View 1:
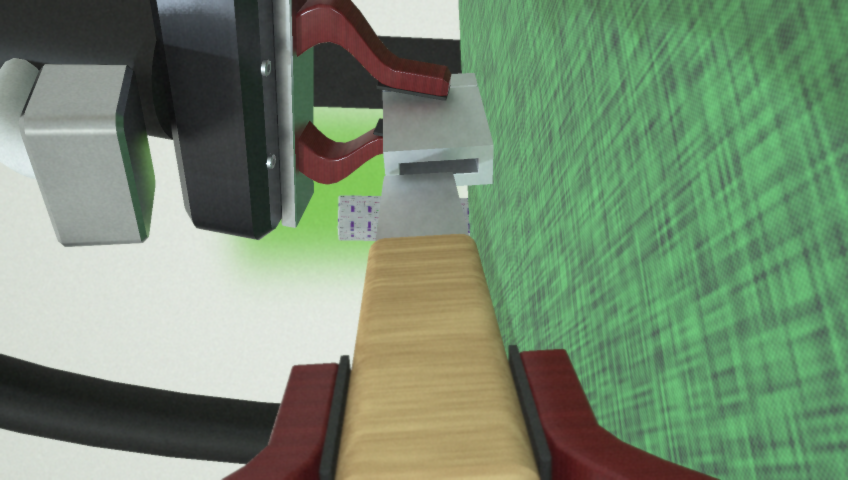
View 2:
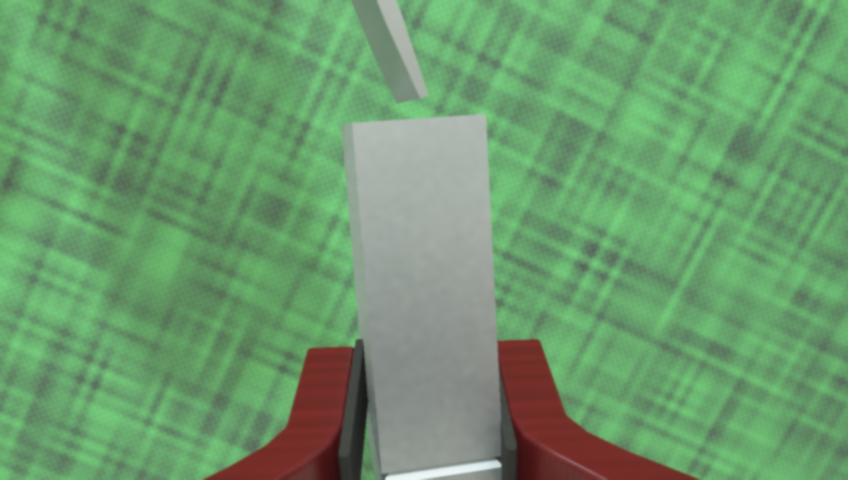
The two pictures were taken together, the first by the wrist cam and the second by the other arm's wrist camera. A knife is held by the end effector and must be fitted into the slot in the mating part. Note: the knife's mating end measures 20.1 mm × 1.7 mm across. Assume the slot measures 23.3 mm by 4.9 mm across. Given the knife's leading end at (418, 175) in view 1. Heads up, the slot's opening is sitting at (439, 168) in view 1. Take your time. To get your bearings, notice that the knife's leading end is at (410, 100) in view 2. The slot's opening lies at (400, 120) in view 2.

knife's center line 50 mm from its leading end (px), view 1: (422, 235)
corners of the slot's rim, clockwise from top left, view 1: (399, 163), (478, 158), (478, 172), (400, 177)
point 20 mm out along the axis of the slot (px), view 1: (444, 208)
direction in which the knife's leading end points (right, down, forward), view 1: [-0.03, -0.35, 0.94]
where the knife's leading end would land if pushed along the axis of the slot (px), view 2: (411, 119)
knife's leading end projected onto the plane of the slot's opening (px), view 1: (418, 171)
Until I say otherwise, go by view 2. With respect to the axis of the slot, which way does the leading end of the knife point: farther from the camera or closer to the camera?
farther
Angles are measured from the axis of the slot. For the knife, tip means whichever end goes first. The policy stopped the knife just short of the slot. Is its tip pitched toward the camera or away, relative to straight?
Its tip is pitched away from the camera.
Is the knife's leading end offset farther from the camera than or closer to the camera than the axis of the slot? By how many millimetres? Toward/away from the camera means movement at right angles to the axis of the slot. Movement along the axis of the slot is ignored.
closer, 6.1 mm
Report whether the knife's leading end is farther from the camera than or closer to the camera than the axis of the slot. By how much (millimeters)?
closer, 6.1 mm
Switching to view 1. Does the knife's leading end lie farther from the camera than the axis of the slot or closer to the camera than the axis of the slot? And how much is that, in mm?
farther, 0.2 mm
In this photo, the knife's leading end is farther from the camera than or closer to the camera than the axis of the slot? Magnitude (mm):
farther, 0.2 mm
